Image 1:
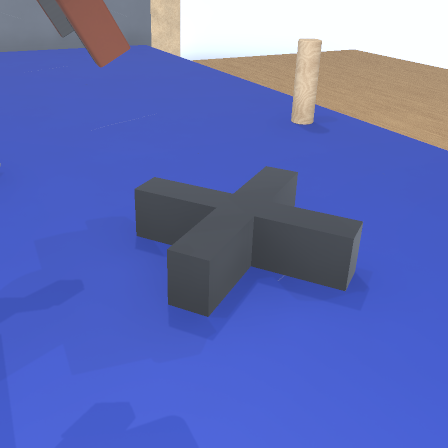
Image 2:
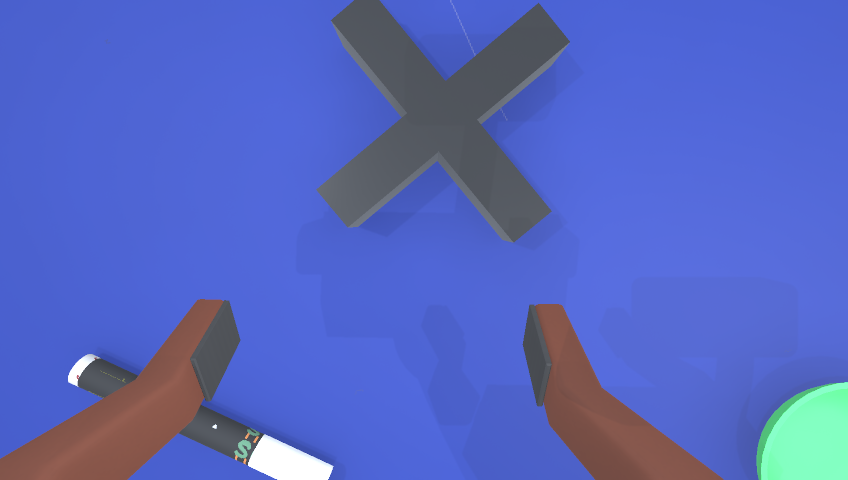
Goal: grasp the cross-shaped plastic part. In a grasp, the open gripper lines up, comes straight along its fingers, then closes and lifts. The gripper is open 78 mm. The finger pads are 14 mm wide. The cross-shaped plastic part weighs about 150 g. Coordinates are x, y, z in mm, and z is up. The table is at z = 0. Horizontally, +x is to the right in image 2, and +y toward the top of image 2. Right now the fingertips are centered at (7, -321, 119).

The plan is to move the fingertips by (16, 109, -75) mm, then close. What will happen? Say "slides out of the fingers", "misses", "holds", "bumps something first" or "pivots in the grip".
misses

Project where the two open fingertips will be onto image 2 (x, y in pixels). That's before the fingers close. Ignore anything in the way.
(343, 26) and (527, 28)

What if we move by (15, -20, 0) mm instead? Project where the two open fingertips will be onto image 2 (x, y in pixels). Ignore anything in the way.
(293, 392) and (582, 397)

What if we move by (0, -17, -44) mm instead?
(286, 339) and (499, 342)
